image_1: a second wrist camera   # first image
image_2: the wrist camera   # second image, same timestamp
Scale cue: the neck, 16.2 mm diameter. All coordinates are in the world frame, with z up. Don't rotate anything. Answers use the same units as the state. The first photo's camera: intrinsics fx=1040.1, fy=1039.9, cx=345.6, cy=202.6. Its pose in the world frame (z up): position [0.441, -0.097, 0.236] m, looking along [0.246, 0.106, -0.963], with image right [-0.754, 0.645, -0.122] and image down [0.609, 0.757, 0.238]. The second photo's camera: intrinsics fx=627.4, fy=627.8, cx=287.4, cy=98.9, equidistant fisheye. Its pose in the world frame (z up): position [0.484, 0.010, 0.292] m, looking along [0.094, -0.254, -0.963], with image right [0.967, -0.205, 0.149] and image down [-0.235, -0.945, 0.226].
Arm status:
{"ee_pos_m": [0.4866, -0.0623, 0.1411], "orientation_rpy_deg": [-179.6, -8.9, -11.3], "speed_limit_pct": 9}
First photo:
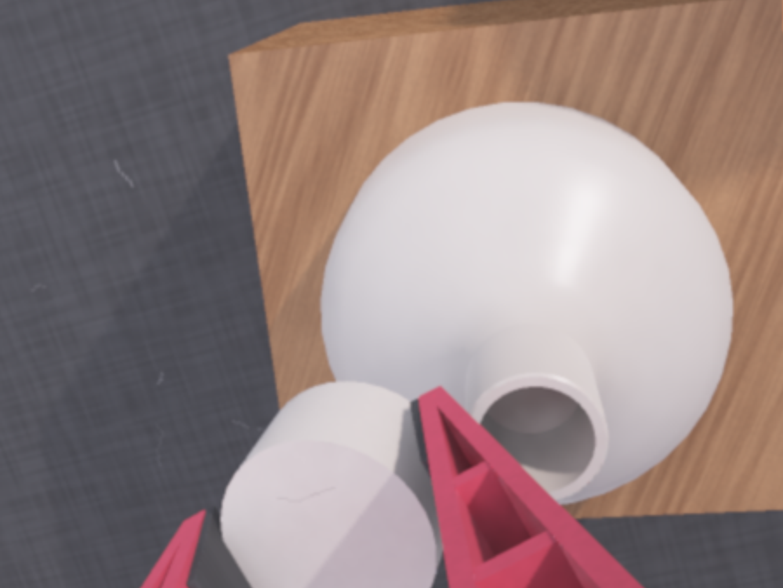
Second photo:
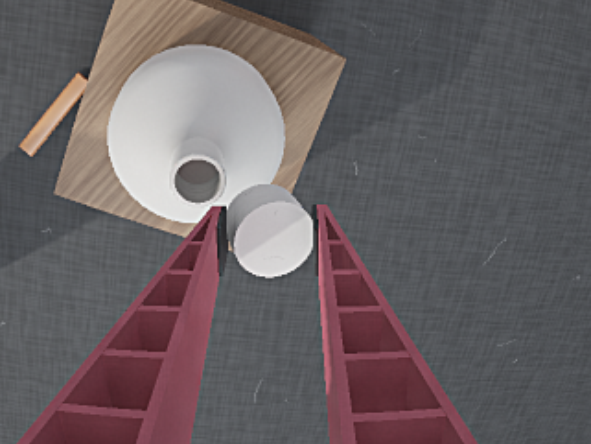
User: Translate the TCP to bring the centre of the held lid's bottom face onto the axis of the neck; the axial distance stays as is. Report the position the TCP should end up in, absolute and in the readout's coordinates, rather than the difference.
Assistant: [0.4718, -0.0502, 0.1411]
